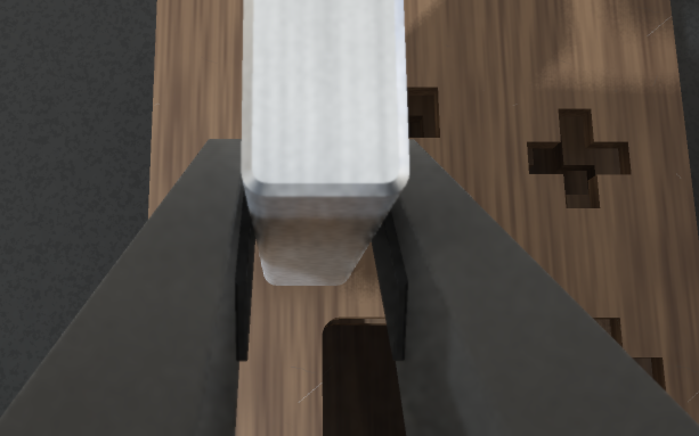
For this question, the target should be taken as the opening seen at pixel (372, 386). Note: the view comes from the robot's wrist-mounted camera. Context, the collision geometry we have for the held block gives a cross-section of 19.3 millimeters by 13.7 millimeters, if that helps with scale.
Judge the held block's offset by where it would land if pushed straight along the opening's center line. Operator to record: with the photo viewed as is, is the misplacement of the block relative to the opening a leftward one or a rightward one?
Leftward
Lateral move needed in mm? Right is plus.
10 mm
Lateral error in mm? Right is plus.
-10 mm
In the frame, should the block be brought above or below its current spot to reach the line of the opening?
Below
